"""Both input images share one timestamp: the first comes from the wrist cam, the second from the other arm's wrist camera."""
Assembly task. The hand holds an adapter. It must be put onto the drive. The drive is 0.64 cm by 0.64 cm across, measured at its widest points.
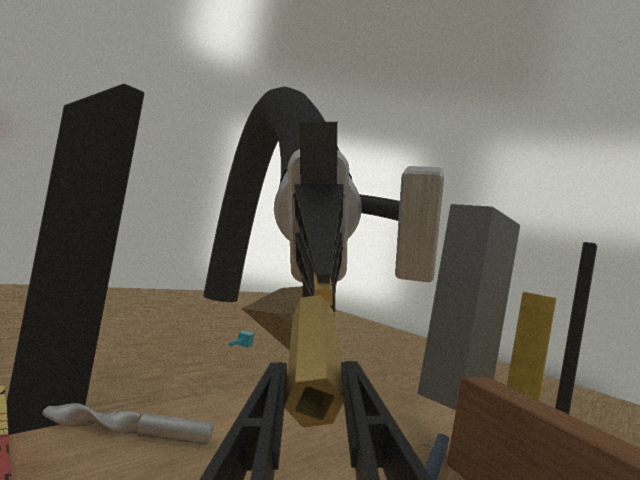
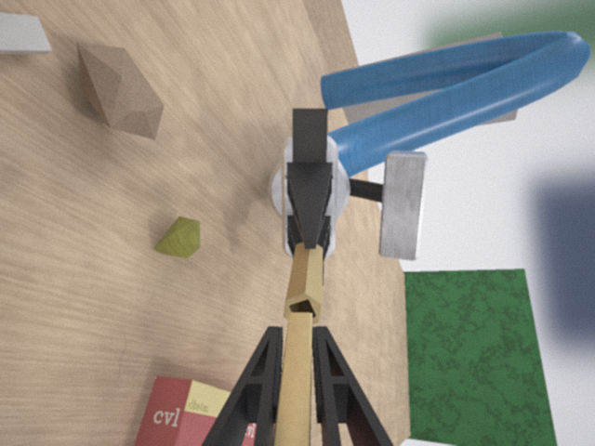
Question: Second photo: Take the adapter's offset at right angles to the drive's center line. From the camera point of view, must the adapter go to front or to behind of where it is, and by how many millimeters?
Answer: To front, 4 mm
